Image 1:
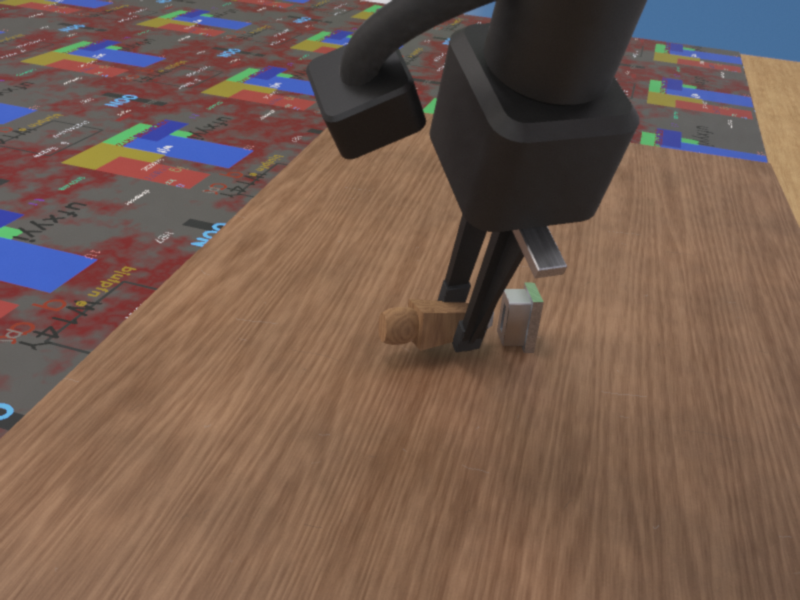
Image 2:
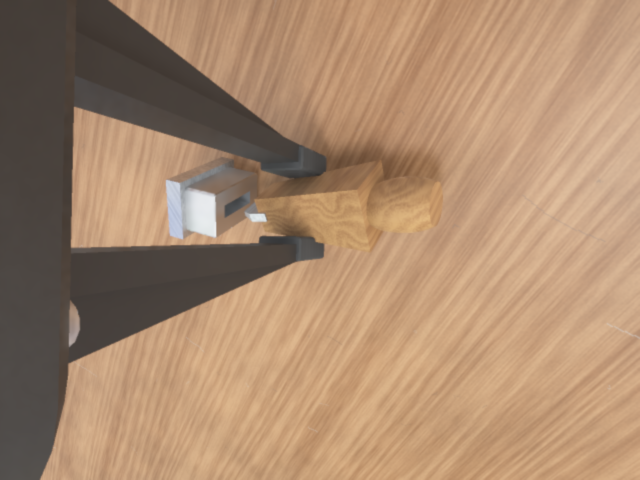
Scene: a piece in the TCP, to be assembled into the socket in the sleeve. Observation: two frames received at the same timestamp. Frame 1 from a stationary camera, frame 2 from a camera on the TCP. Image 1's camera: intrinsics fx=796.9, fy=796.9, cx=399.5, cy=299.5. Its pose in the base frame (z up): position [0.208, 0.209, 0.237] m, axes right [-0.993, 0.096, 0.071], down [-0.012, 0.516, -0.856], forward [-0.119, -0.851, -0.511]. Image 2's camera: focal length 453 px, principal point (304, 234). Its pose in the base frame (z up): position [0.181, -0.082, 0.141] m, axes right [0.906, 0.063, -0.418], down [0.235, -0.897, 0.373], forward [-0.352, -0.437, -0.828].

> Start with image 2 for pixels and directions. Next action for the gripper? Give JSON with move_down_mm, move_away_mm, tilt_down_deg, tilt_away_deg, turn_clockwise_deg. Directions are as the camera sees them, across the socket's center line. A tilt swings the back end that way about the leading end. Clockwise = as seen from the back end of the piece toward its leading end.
{"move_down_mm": 0.0, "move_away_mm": 0.2, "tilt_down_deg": 12, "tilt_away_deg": 10, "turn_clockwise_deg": 9}
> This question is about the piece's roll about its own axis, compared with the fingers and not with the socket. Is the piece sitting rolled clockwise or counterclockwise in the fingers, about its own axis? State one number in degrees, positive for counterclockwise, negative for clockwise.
31
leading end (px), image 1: (492, 317)
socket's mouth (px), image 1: (502, 317)
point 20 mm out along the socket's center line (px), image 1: (466, 317)
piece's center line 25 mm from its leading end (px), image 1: (450, 321)
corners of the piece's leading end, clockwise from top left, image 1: (492, 309), (494, 310), (492, 325), (490, 324)
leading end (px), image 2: (251, 207)
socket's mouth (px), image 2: (237, 204)
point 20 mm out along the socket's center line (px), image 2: (289, 216)
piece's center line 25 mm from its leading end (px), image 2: (315, 206)
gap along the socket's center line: 5.7 mm
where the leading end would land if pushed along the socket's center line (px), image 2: (237, 204)
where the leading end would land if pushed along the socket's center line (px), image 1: (503, 317)
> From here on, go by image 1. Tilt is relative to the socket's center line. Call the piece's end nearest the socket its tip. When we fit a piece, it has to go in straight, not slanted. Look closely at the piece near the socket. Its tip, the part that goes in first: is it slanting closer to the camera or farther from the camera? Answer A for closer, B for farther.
B
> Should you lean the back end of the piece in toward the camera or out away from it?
away
